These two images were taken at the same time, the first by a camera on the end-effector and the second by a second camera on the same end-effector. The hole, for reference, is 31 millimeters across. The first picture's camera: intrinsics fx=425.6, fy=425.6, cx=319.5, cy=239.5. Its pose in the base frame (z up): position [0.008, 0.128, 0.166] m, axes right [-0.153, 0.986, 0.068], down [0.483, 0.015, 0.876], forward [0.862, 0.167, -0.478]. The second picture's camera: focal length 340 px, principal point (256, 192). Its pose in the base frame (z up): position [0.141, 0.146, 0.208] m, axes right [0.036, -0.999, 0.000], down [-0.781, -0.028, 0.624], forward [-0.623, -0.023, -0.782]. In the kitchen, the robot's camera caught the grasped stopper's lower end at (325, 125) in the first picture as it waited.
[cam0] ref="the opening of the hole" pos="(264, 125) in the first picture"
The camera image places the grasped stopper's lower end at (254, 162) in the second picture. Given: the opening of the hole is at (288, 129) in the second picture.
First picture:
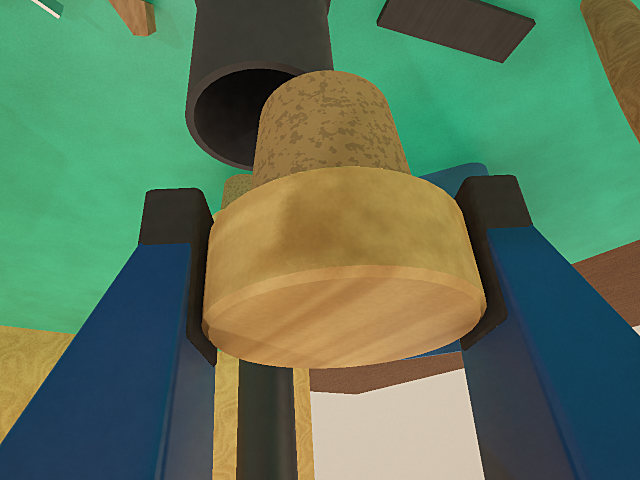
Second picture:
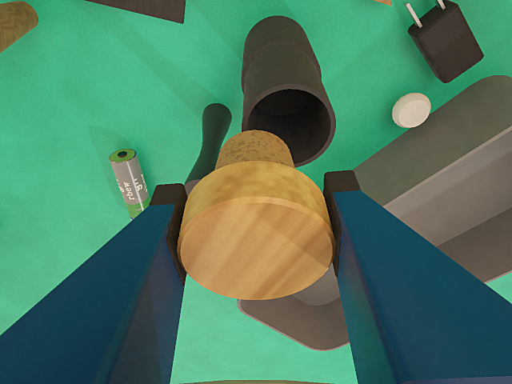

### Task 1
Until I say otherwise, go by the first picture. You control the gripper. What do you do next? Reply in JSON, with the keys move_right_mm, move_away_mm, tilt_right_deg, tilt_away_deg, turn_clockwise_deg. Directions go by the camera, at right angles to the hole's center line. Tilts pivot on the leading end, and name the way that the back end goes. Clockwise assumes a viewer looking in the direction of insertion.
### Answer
{"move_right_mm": -13.2, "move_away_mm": 7.6, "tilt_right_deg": 1, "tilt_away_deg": 2, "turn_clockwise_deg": 0}
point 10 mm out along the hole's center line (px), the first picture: (264, 159)
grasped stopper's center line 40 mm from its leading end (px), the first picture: (341, 309)
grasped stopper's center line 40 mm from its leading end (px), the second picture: (256, 246)
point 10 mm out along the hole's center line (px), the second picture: (290, 143)
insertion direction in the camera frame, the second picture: [0.00, -0.62, 0.78]
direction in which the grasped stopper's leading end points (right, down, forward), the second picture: [-0.01, -0.65, 0.76]
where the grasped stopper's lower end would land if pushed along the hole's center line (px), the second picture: (254, 150)
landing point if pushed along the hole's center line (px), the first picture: (322, 97)
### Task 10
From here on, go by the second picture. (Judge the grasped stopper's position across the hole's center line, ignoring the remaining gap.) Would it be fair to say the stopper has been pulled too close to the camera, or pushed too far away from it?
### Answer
pushed
